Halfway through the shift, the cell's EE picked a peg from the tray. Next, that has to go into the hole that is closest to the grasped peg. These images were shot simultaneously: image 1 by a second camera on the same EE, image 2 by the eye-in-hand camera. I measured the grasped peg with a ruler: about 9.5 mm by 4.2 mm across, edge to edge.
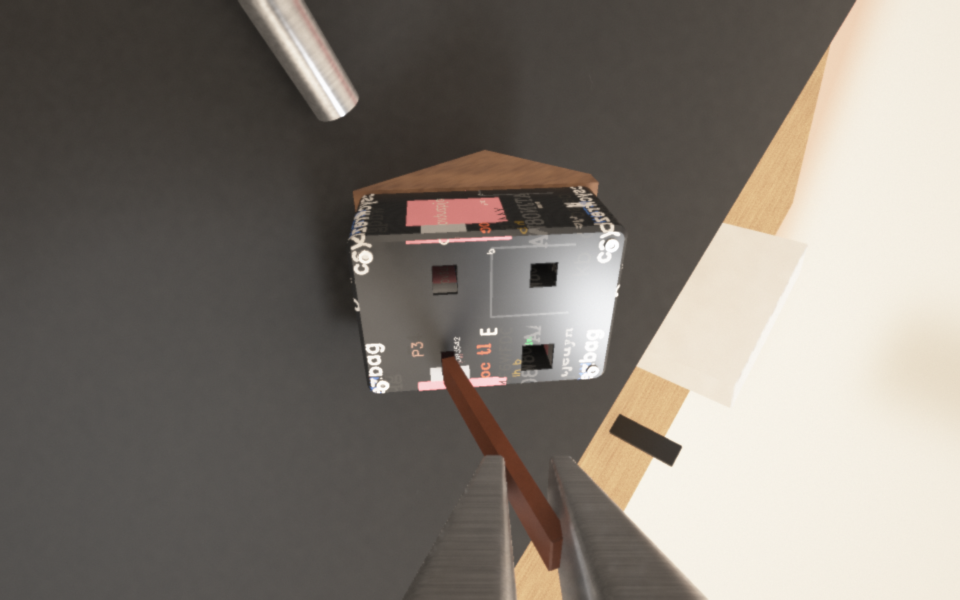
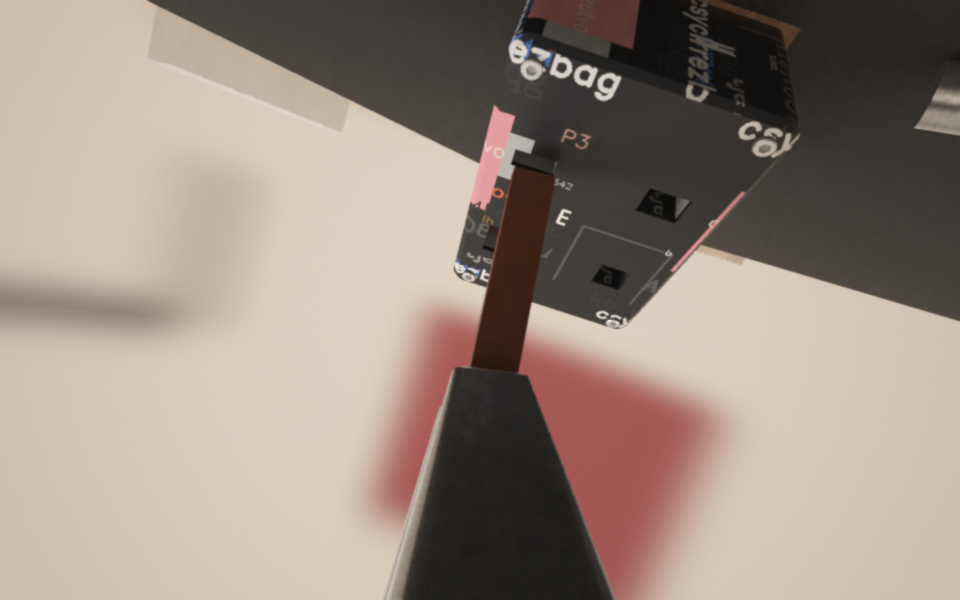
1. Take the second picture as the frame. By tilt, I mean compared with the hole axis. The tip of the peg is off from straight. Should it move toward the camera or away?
away

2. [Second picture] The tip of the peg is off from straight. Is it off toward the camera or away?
toward

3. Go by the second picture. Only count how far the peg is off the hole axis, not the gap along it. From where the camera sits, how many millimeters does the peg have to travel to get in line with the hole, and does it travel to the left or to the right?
0.6 mm, to the left

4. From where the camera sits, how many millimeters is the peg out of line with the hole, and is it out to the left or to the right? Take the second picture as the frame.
0.6 mm, to the right
